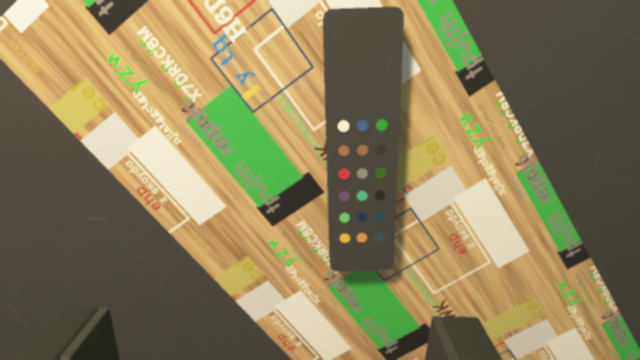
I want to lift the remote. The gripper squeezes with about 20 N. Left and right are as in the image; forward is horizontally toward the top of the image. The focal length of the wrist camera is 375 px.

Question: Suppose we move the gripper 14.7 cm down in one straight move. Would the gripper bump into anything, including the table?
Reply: No.

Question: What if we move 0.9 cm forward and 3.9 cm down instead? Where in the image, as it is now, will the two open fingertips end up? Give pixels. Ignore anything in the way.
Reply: (169, 234) and (398, 240)

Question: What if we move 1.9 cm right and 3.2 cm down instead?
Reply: (220, 268) and (456, 274)

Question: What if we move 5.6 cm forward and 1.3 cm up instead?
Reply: (18, 142) and (477, 156)

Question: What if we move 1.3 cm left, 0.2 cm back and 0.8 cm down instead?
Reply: (87, 322) and (372, 329)
